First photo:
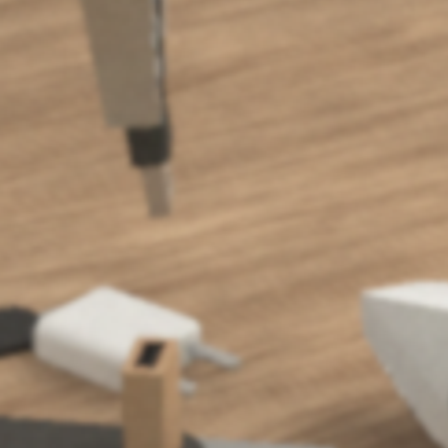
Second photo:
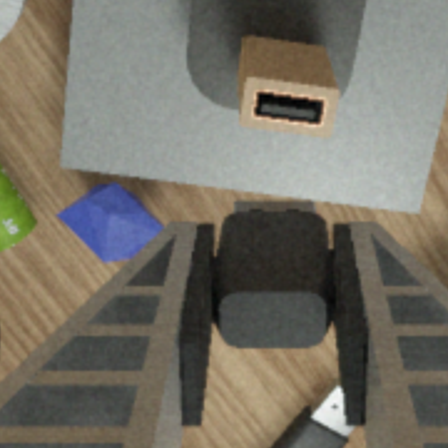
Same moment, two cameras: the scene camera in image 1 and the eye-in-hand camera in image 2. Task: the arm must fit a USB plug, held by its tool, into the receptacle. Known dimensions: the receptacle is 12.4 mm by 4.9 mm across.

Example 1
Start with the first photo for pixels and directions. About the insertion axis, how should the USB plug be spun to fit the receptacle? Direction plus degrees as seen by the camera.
CW 9°

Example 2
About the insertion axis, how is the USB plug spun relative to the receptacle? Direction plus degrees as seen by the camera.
CCW 9°

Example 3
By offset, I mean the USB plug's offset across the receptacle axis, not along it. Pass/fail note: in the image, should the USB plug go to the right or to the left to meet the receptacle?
To the left

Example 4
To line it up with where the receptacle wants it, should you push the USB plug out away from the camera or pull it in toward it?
Push out

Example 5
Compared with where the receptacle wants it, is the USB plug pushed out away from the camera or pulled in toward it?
Pulled in

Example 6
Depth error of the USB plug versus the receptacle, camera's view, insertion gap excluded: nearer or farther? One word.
nearer

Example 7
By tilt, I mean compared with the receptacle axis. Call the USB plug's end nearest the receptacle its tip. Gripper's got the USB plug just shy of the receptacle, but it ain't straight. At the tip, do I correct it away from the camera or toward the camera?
Toward

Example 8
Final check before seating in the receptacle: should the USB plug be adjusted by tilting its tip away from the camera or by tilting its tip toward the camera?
It should be adjusted by tilting its tip 2° toward the camera.

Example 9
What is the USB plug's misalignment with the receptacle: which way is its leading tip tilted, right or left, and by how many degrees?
Right, 8 degrees

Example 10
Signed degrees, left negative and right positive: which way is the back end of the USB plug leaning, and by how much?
-8°
